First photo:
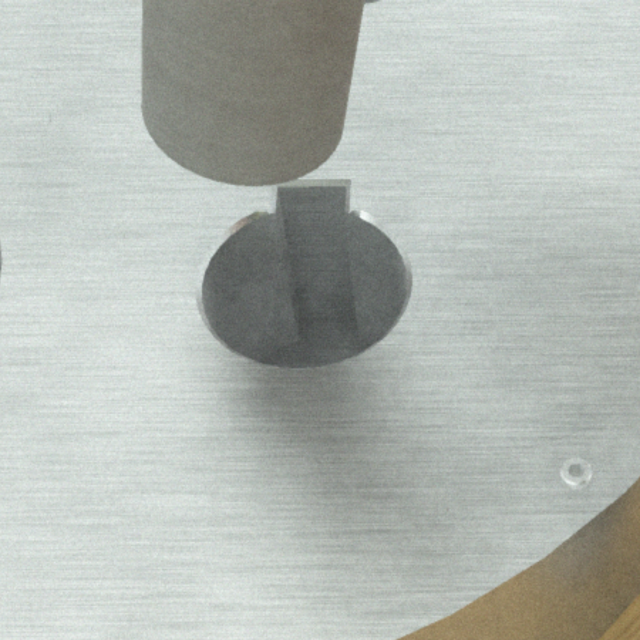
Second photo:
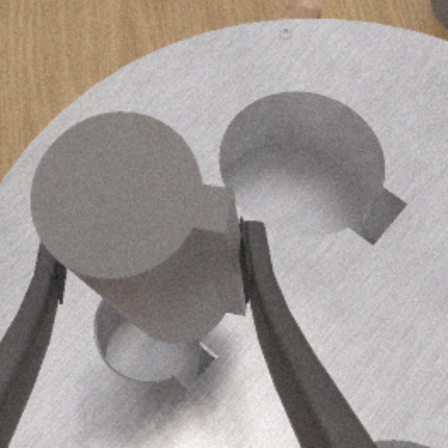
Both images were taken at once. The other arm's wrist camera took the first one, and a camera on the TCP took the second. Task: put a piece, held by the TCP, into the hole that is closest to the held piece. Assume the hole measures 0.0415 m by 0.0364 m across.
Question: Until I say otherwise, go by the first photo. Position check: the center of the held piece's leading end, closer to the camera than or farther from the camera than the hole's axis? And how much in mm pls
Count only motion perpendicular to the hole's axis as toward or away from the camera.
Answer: farther, 8 mm

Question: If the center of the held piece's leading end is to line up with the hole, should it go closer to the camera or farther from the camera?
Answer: closer

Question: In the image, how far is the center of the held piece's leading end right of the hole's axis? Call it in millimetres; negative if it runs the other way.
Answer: -5

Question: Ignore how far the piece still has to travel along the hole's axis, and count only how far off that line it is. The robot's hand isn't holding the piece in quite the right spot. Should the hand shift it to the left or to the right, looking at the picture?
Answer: It should shift it to the right.

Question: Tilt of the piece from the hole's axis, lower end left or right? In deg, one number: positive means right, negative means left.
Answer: -11

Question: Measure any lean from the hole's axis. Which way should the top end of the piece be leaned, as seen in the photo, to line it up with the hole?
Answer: Left

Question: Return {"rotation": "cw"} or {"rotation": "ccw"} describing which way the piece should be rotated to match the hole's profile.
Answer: {"rotation": "cw"}

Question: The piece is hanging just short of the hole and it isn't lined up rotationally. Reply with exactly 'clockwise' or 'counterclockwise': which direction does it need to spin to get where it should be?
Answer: clockwise
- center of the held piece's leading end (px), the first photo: (244, 110)
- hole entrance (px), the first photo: (304, 281)
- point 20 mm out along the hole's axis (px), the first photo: (292, 205)
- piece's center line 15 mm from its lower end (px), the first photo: (250, 39)
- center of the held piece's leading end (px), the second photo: (177, 289)
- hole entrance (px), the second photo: (150, 326)
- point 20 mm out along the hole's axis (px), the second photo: (148, 307)
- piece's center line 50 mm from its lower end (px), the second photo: (150, 248)
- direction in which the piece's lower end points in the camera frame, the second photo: [0.14, 0.32, 0.94]
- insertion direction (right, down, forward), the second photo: [0.01, 0.46, 0.89]
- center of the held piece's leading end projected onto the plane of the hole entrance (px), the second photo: (176, 324)
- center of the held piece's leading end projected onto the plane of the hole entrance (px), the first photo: (270, 253)

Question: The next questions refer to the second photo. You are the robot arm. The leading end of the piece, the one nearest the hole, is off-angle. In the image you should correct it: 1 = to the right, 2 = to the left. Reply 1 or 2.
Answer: 2

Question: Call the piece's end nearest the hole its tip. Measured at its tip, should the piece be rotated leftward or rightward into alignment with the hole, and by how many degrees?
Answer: Leftward, 8°
